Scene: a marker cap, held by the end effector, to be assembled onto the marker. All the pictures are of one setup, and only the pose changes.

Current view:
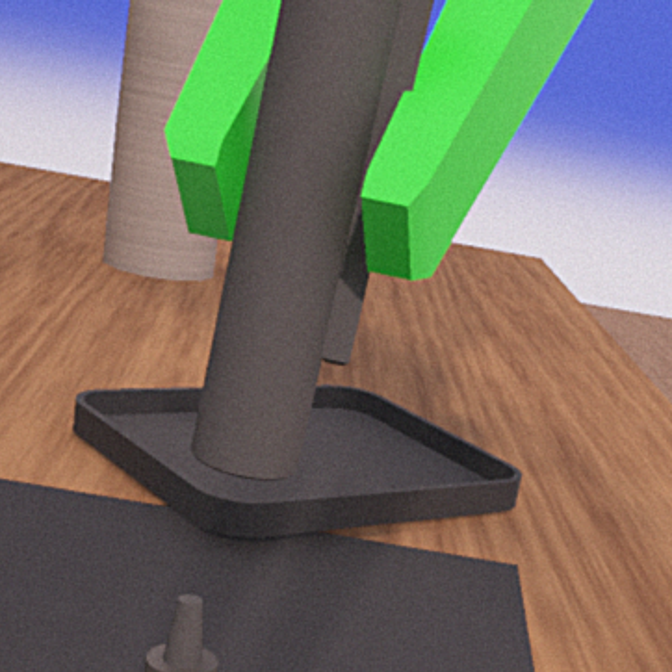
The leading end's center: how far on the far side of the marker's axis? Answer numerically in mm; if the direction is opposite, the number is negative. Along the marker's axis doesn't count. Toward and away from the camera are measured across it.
8.3
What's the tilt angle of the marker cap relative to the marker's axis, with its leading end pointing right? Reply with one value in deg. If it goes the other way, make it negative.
-4
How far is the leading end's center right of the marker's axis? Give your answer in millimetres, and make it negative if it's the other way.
2.9
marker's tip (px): (190, 599)

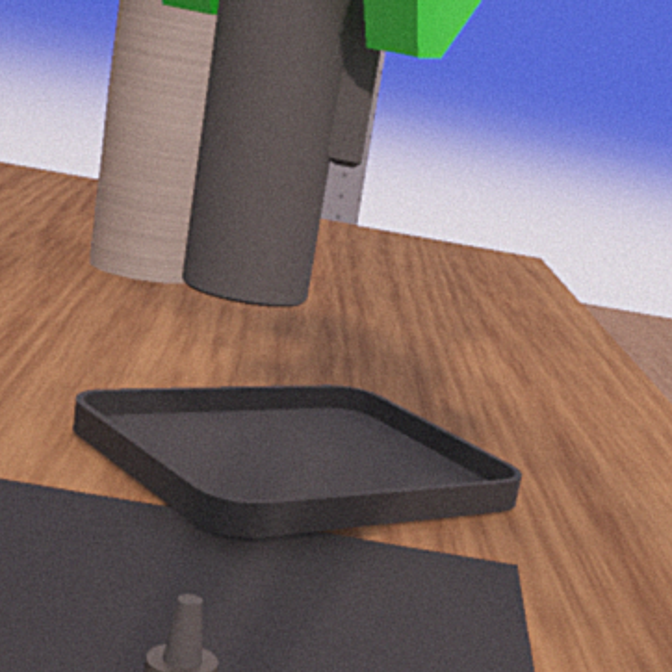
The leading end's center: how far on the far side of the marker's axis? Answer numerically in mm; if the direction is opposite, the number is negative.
-3.9
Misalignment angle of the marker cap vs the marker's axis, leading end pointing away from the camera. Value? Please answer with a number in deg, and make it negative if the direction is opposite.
0
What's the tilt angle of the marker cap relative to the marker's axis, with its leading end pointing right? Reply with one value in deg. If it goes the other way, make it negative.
-1
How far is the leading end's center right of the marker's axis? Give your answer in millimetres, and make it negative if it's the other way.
1.0
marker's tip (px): (190, 599)

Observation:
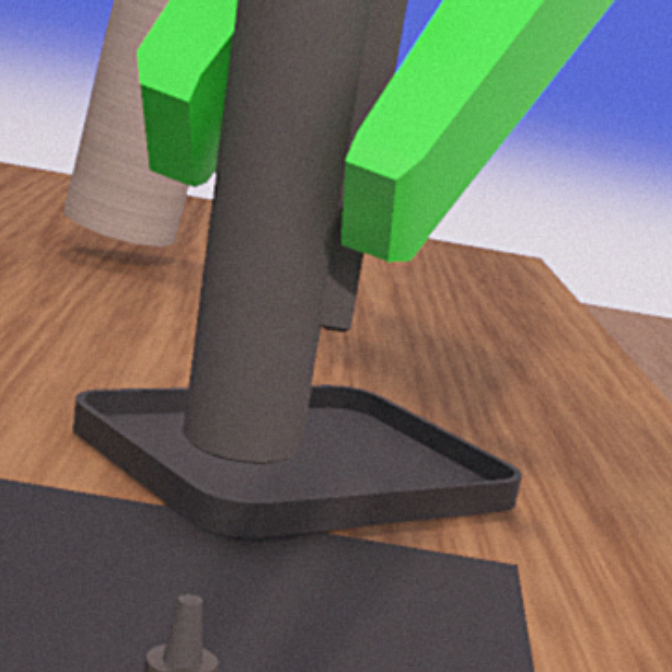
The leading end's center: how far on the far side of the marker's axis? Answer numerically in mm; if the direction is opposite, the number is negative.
-1.6
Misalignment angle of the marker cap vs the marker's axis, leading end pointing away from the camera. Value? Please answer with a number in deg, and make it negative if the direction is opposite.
5
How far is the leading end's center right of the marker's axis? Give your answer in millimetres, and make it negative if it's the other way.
2.4
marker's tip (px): (190, 599)

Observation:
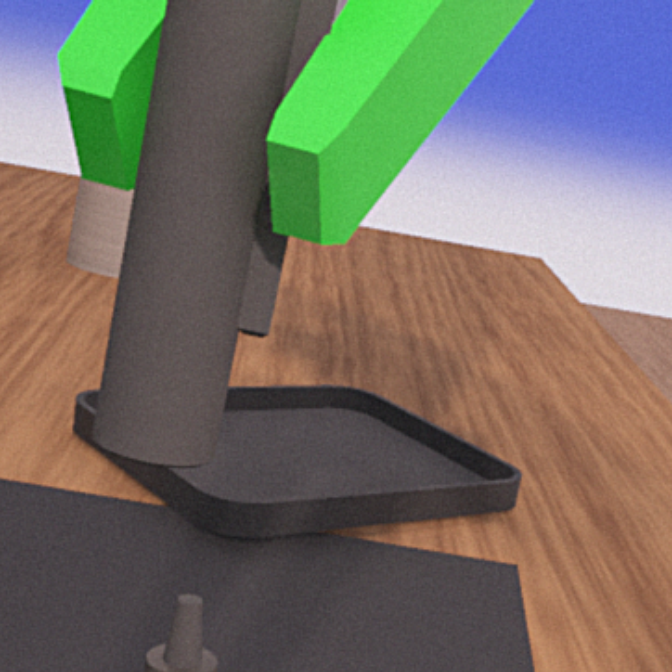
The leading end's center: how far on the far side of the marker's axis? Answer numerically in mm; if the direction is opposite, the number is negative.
-3.5
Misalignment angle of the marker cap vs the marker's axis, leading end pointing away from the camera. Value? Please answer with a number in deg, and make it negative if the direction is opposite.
-2
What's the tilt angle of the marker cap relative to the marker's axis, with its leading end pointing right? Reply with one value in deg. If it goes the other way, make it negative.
-3
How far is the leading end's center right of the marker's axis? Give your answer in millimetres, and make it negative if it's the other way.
-4.5
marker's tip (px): (190, 599)

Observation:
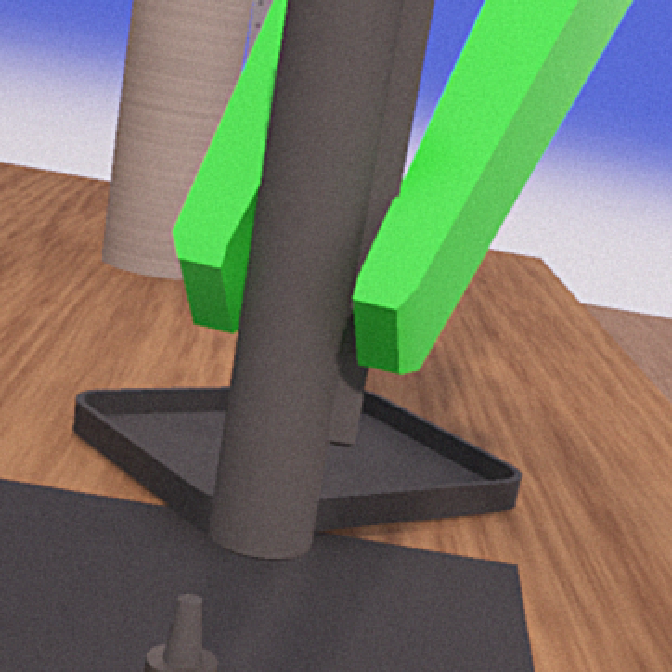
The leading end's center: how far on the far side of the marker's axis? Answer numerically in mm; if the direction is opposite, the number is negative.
10.9
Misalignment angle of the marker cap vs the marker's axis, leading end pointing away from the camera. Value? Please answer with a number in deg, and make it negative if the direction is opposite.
1
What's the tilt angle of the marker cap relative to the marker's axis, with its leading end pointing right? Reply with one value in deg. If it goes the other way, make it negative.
-1
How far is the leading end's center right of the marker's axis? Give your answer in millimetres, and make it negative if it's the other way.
5.3
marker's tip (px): (190, 599)

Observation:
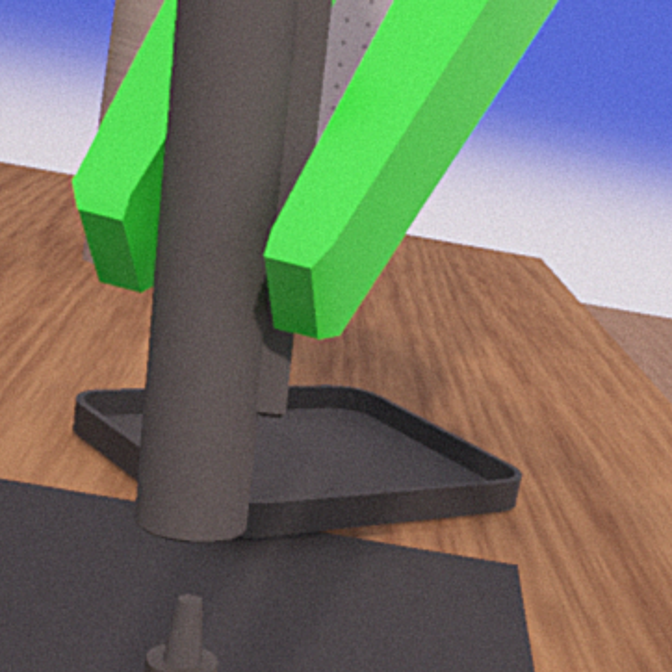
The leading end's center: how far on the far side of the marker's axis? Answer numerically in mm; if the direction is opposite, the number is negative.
4.2
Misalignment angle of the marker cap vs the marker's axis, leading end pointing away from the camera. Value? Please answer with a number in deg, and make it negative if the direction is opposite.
-2
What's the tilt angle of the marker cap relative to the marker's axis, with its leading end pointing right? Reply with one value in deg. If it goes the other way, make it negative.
2
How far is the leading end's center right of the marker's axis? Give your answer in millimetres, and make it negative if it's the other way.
-0.8
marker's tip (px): (190, 599)

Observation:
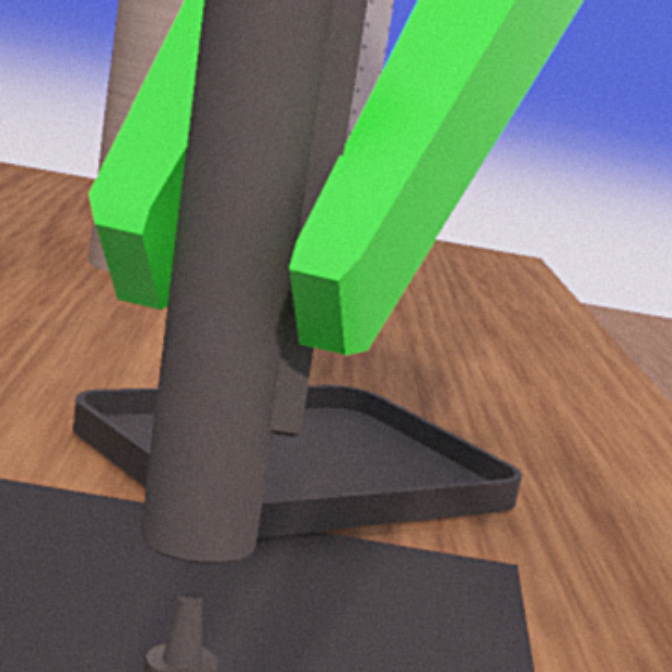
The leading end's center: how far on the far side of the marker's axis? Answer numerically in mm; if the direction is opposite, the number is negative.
0.0
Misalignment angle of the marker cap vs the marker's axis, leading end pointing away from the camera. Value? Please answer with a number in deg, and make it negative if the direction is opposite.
0
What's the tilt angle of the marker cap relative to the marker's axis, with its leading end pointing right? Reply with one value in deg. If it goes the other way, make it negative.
0
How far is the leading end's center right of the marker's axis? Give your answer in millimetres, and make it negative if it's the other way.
0.0
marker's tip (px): (190, 599)
